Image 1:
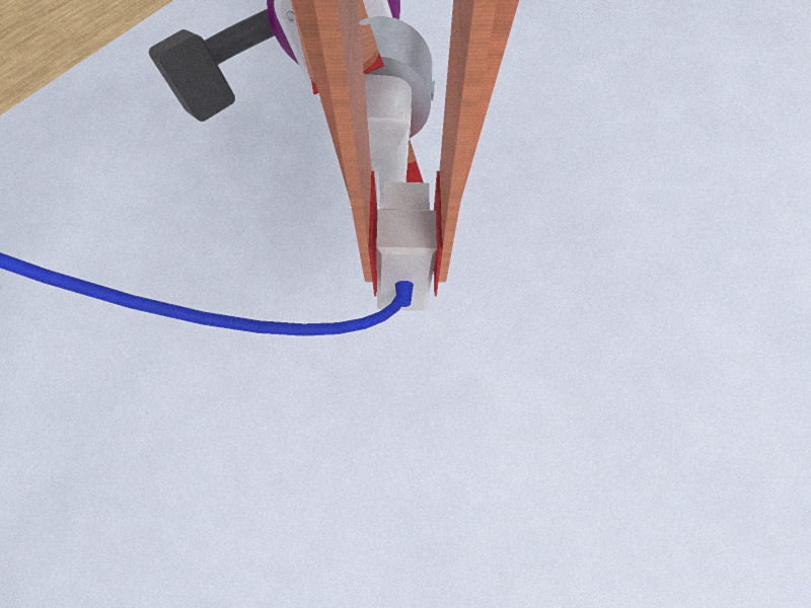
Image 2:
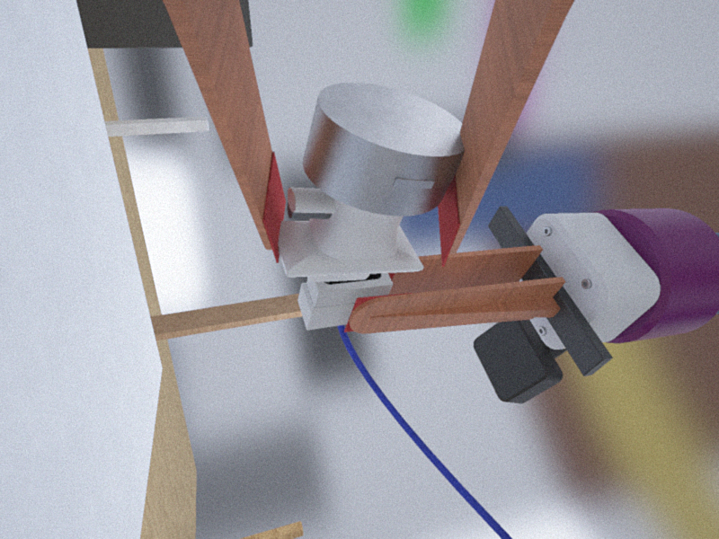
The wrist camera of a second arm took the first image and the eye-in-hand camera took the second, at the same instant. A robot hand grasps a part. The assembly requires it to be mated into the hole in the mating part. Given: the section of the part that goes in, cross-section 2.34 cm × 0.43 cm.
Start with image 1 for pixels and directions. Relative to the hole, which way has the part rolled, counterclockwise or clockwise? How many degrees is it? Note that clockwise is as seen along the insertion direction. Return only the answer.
0 deg
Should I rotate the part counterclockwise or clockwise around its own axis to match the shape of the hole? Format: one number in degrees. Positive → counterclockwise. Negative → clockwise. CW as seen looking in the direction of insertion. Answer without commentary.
0
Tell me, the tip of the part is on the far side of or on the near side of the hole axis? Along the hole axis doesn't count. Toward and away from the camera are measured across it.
Far side
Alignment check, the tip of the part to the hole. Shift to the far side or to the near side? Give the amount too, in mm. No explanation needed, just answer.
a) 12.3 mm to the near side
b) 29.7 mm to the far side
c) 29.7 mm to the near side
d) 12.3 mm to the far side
a
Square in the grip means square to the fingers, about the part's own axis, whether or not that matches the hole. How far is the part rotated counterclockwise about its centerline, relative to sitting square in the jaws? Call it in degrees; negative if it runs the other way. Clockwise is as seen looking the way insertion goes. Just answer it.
+21
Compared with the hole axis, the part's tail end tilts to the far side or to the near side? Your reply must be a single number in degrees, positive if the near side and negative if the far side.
+5
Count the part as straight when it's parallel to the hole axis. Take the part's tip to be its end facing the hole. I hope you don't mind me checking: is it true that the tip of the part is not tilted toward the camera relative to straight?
Yes
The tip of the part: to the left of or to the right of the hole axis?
Left
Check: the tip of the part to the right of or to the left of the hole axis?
Left
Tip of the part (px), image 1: (371, 203)
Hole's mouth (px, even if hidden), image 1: (404, 215)
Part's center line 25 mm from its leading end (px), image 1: (377, 143)
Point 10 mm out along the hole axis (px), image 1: (404, 189)
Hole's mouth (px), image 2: (352, 275)
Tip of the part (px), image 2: (337, 276)
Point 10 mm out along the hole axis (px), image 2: (358, 259)
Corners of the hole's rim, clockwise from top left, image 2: (320, 273), (378, 267), (383, 278), (324, 285)
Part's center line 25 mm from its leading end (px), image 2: (358, 222)
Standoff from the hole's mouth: 14.0 mm
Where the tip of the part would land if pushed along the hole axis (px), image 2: (330, 300)
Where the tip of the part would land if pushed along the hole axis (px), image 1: (370, 238)
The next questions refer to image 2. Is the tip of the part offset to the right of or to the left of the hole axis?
Left
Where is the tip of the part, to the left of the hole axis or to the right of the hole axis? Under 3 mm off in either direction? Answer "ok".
Left
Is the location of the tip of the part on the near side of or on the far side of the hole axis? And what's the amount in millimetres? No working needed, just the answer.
15.4 mm to the near side
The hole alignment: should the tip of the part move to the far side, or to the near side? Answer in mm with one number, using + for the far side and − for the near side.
+15.4
